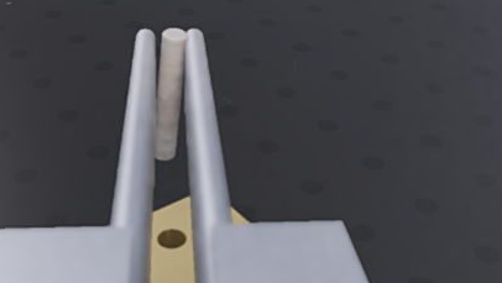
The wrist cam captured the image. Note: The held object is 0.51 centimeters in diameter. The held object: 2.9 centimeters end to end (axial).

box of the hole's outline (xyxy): [156, 228, 186, 248]
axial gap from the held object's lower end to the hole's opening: 24.0 mm
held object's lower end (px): (163, 154)
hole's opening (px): (171, 238)

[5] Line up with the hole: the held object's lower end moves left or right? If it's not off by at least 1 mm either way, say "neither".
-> right

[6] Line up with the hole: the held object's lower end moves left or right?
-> right
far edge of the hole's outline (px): (171, 228)
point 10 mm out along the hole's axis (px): (171, 204)

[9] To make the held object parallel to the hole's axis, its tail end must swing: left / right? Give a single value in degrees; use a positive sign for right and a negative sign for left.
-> -5

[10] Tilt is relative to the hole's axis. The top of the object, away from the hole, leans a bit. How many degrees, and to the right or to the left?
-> 5° to the right
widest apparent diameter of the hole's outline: 30 px
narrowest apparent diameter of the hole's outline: 20 px
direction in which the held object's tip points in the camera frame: [-0.12, 0.89, 0.45]
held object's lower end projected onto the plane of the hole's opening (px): (164, 239)

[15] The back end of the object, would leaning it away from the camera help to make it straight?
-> No

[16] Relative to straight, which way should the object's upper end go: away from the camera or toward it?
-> Its upper end should go toward the camera.
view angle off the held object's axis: 57°
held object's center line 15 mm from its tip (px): (169, 94)
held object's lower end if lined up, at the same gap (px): (170, 154)
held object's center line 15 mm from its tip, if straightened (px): (162, 96)
